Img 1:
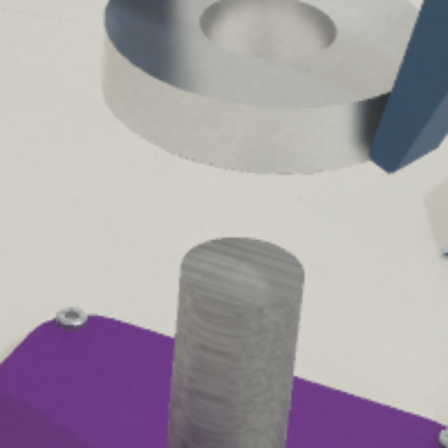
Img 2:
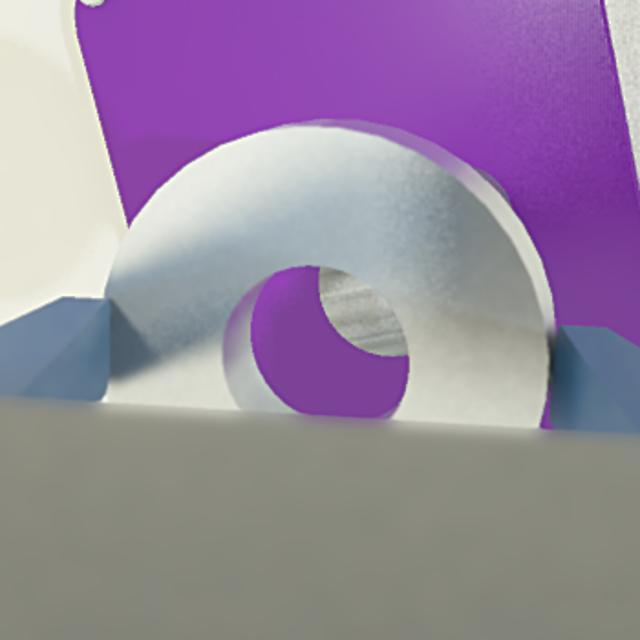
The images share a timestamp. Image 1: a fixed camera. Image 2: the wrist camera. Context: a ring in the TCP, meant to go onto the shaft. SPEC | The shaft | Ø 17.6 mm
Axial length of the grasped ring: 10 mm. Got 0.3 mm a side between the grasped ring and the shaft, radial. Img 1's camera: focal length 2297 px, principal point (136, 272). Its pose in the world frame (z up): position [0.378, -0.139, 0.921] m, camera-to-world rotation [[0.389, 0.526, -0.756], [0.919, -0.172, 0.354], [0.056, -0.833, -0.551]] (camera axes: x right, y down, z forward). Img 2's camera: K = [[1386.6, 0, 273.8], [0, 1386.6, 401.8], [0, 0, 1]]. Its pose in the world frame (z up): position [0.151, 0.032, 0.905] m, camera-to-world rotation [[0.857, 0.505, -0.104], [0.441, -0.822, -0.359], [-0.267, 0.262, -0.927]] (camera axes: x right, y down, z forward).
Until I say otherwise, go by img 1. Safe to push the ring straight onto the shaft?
Yes. It's lined up and straight, so slide it straight on.
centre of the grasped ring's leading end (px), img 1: (261, 91)
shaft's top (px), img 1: (242, 270)
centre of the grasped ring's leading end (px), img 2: (337, 338)
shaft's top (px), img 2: (389, 285)
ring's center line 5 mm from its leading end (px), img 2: (325, 349)
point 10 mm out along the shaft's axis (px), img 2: (372, 301)
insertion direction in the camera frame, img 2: [0.27, -0.26, 0.93]
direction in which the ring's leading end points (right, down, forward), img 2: [0.26, -0.26, 0.93]
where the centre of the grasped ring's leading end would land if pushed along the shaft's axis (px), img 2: (391, 285)
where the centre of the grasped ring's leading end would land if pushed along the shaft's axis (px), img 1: (244, 271)
